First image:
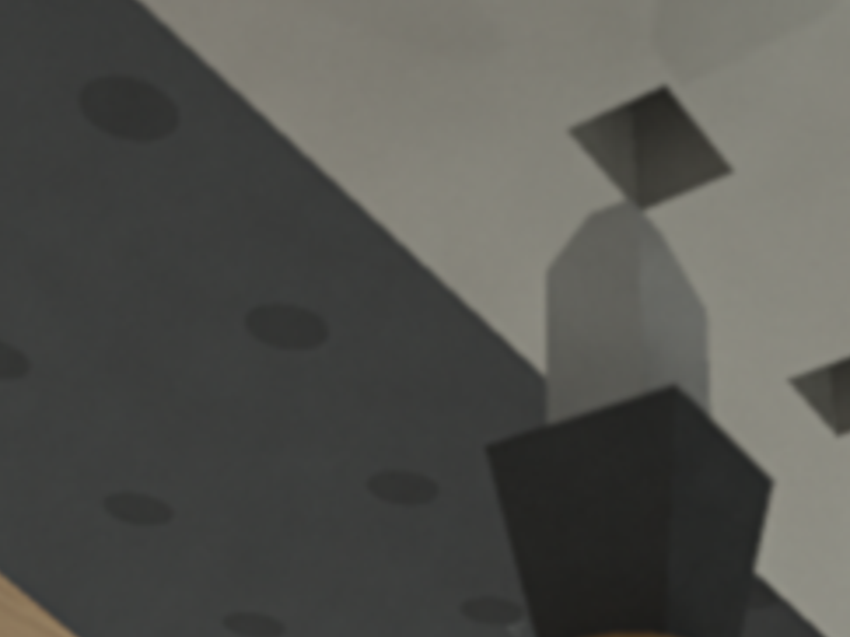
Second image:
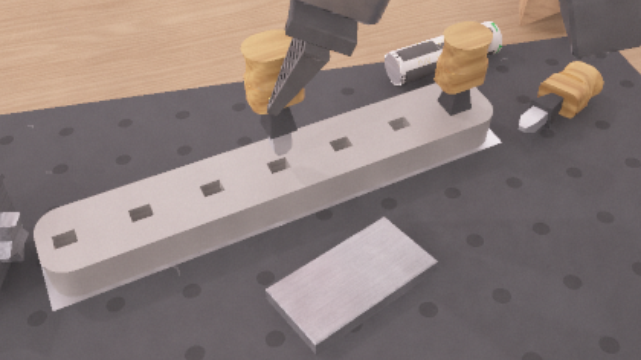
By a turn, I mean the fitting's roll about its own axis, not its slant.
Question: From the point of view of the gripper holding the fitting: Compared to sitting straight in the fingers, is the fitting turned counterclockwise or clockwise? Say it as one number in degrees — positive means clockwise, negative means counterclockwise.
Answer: -28
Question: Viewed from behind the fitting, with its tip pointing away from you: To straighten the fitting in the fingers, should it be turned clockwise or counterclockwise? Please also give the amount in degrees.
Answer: 28 deg clockwise
